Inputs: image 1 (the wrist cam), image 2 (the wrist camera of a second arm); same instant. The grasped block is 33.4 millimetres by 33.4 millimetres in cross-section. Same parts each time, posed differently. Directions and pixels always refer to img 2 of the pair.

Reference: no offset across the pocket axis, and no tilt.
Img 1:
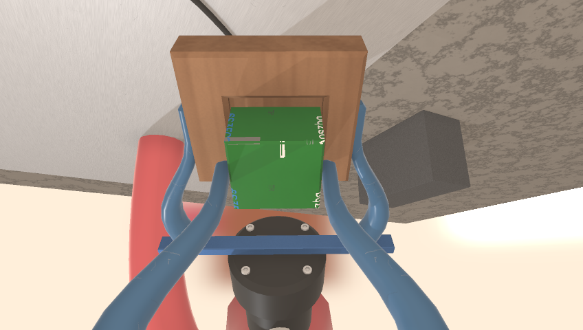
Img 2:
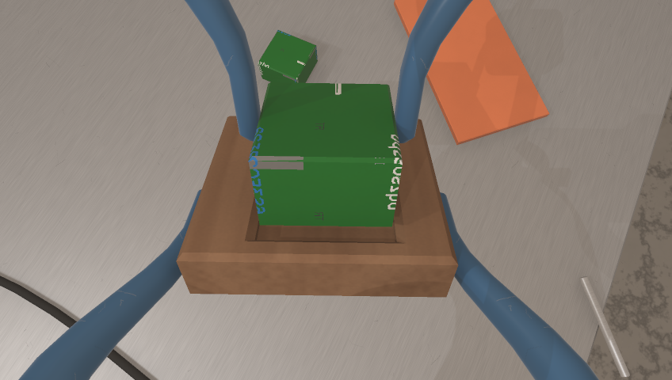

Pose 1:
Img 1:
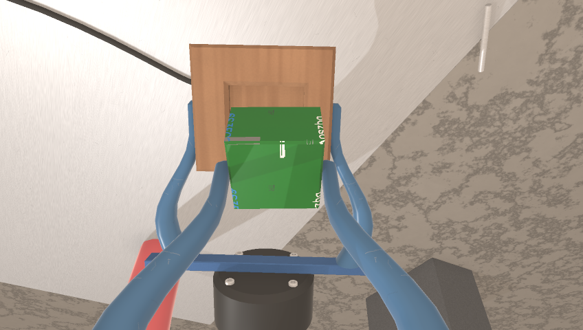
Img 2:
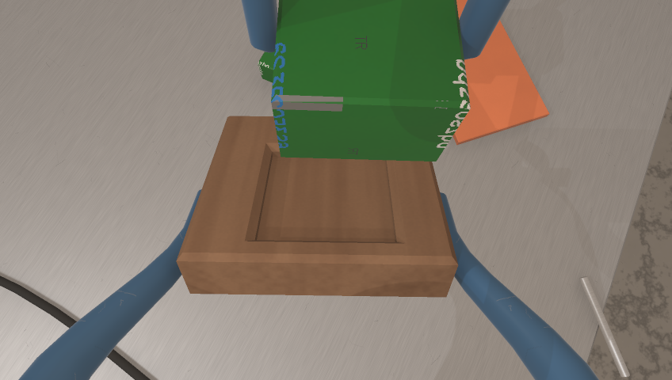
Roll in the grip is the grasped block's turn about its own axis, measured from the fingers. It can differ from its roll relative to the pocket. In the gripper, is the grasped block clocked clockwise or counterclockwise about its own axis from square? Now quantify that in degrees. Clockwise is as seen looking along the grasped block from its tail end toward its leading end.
0°
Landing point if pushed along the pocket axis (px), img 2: (352, 190)
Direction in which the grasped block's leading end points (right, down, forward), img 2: [-0.05, 0.36, 0.93]

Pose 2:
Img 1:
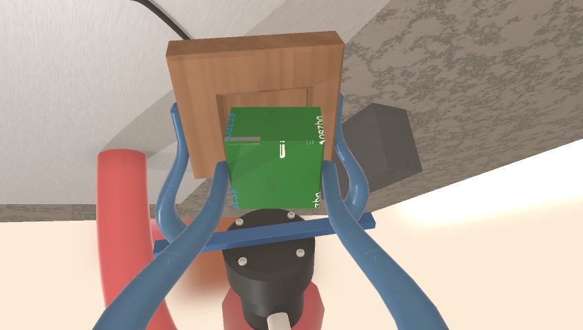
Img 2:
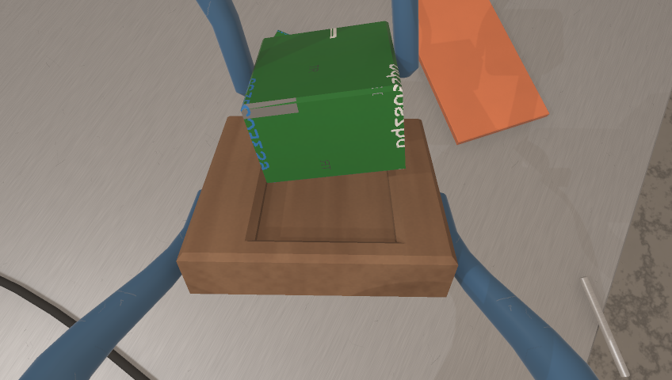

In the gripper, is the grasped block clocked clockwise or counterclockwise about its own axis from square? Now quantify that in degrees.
0°
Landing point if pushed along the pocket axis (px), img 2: (335, 176)
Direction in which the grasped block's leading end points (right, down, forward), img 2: [0.15, 0.71, 0.69]
